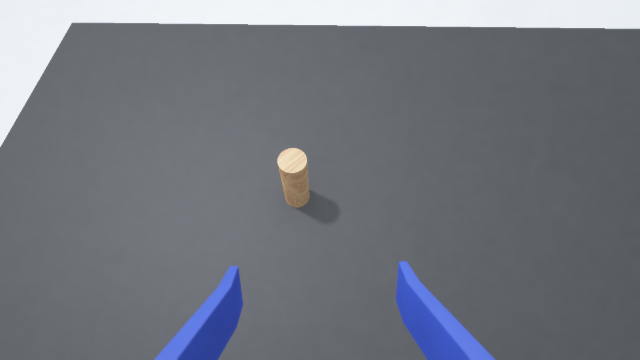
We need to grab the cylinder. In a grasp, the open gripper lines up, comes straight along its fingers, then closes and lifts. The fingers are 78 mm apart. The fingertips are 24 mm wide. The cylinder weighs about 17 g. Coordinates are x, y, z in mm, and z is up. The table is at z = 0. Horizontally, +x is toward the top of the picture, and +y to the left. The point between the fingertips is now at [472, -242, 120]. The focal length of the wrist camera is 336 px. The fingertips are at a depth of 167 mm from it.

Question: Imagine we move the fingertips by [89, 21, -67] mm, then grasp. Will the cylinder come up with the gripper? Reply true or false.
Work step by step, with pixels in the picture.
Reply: Open fingertips: [244, 189] and [342, 186]
Their height above the table: 53 mm
Way in: clear.
The fingers overlap it by 1 mm from their tips.
They meet a corner or a slope.
That's too steep for friction to hold.
Answer: false

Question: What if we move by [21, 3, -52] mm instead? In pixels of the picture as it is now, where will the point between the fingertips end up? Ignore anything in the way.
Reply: [315, 268]

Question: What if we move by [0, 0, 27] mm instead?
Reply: [318, 269]

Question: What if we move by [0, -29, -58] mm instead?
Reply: [364, 302]

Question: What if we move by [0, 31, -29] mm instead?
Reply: [265, 294]

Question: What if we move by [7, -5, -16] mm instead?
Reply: [327, 276]

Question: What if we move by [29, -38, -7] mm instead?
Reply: [388, 233]

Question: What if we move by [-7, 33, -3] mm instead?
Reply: [253, 299]
